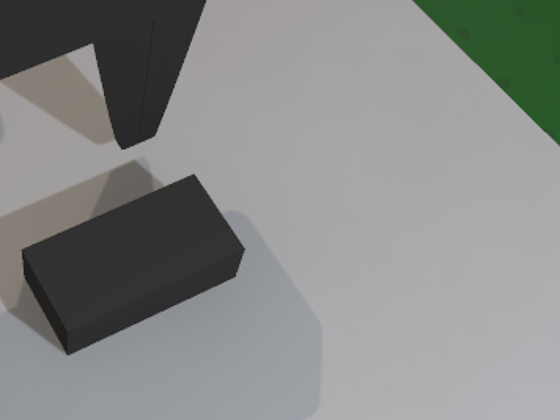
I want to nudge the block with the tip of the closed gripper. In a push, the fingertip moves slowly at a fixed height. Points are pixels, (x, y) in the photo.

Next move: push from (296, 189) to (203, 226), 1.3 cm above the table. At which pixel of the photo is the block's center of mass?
(131, 263)

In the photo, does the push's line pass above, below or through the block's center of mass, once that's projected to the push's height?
Through it

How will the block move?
It slides along with almost no turn.
